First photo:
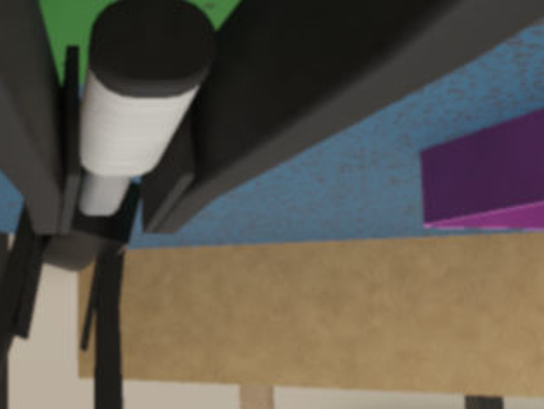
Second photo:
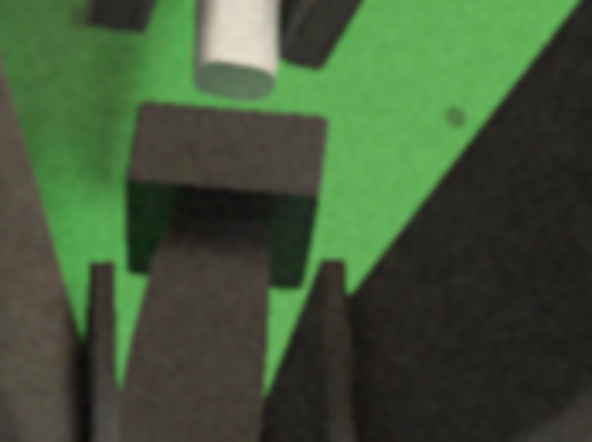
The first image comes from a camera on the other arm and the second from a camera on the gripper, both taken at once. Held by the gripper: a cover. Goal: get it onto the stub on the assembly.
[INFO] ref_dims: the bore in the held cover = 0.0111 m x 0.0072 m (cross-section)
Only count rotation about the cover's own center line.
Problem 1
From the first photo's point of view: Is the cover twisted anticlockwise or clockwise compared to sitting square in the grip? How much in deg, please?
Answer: Clockwise, 4 deg
